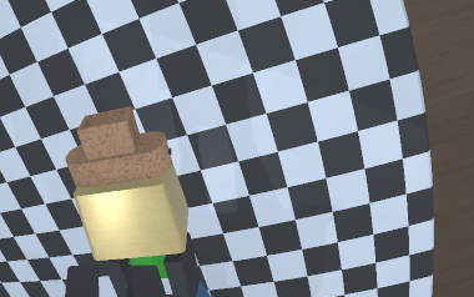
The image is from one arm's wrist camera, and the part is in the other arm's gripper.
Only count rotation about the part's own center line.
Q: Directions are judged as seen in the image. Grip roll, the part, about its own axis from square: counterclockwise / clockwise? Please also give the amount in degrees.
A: counterclockwise, 8°

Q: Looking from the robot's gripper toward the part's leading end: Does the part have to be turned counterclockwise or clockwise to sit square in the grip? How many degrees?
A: counterclockwise, 8°
